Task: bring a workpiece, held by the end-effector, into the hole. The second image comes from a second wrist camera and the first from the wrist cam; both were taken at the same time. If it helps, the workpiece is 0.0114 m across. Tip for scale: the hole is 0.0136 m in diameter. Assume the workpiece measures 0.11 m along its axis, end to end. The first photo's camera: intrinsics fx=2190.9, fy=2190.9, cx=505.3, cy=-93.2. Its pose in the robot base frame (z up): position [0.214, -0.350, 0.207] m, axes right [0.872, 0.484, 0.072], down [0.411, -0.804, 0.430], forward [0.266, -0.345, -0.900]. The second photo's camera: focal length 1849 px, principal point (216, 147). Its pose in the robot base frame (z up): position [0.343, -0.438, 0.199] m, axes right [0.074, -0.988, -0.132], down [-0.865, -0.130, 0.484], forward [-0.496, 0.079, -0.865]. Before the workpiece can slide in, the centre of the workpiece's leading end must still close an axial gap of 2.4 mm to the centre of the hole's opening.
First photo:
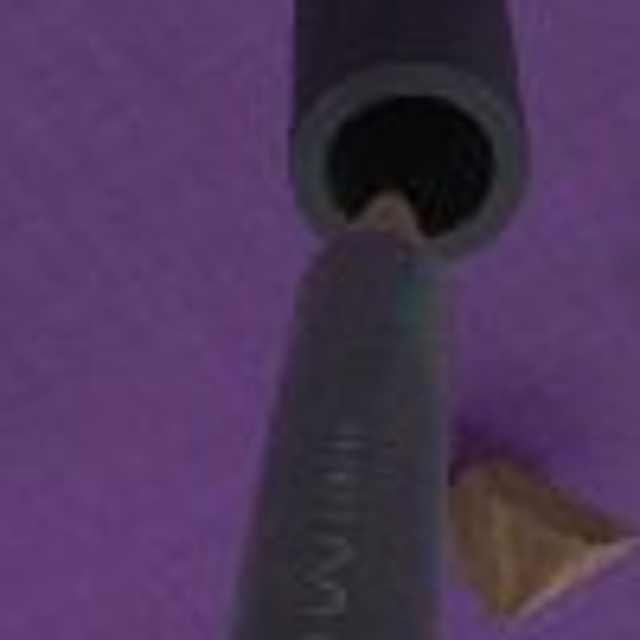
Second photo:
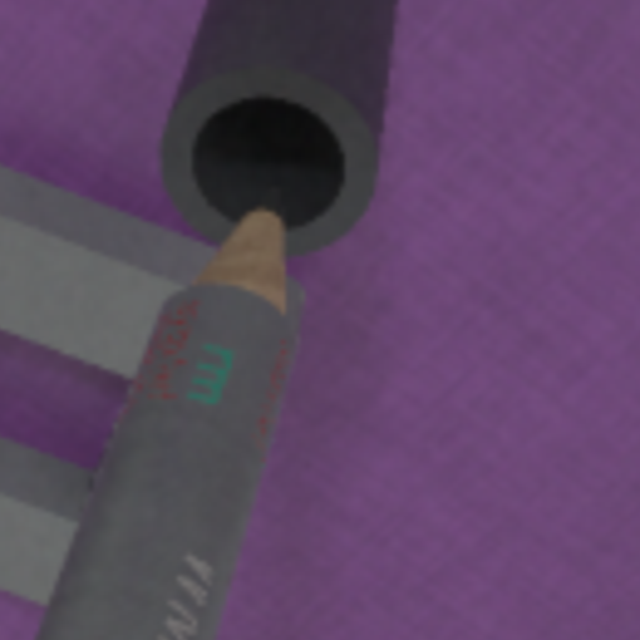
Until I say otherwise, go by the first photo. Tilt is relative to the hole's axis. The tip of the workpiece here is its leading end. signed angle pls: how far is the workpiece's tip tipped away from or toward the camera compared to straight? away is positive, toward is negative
+8°

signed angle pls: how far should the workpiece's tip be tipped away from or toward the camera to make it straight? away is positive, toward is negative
-8°

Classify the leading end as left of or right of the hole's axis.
Left

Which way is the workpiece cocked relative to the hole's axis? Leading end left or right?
Right

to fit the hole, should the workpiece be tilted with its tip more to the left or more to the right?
left
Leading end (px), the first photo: (392, 188)
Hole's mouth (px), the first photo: (410, 168)
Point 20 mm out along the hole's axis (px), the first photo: (419, 320)
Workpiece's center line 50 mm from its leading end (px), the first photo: (342, 563)
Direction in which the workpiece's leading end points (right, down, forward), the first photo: [0.01, -0.30, 0.95]
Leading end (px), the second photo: (274, 192)
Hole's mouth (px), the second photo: (267, 165)
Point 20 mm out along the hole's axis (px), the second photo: (240, 291)
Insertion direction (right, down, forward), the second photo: [0.13, -0.48, 0.86]
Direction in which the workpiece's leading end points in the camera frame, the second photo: [0.22, -0.58, 0.78]
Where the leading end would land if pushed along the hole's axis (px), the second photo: (277, 178)
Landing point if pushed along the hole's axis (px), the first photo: (391, 171)

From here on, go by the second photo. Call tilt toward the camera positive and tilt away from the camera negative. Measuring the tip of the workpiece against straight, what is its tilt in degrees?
+8°

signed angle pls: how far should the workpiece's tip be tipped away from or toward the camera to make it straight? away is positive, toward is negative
+8°

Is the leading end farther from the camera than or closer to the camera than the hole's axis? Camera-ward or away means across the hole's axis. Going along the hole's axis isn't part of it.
Farther
